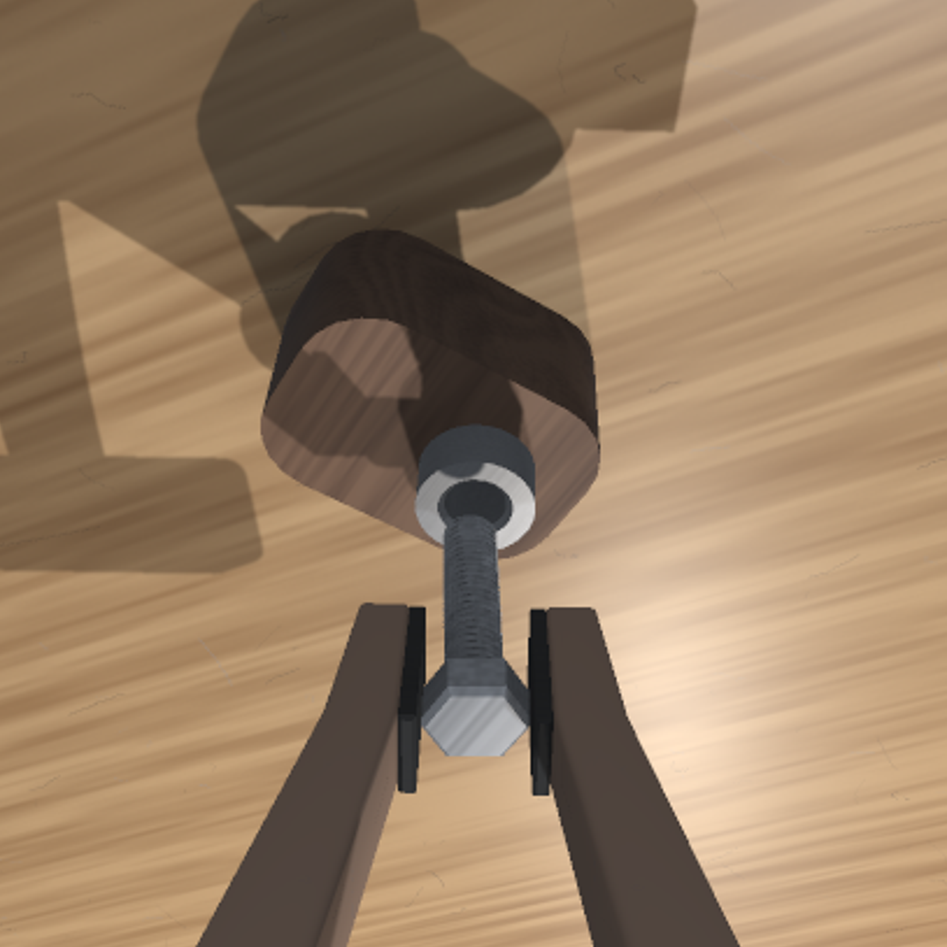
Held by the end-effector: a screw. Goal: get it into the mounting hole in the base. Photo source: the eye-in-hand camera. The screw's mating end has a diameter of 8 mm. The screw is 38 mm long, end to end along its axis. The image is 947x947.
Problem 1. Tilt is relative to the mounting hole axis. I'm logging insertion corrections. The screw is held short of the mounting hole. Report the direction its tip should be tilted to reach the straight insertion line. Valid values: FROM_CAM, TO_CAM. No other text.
TO_CAM
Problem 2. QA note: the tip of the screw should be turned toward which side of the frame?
Right
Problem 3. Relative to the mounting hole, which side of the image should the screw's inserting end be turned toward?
Right
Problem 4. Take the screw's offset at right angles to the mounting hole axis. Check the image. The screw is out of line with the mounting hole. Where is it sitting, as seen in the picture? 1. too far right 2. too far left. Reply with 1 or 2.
2
